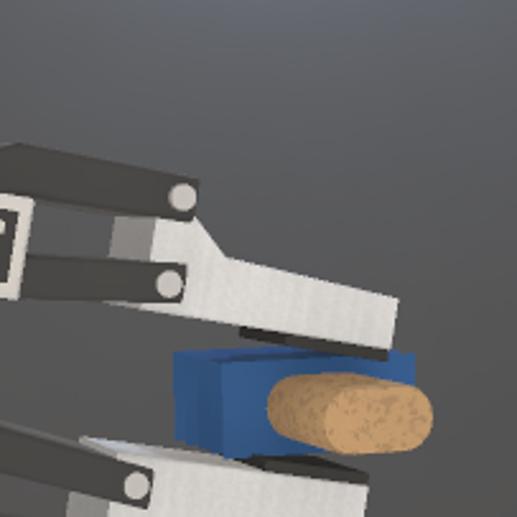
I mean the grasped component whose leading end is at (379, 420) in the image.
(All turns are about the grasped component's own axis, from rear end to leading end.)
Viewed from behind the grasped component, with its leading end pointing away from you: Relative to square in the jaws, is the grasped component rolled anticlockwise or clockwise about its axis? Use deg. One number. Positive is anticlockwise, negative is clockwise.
-11
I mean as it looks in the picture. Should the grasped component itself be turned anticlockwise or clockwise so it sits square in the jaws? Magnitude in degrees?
Clockwise, 11°
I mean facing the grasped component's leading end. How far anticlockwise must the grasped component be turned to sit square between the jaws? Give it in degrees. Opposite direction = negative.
-11
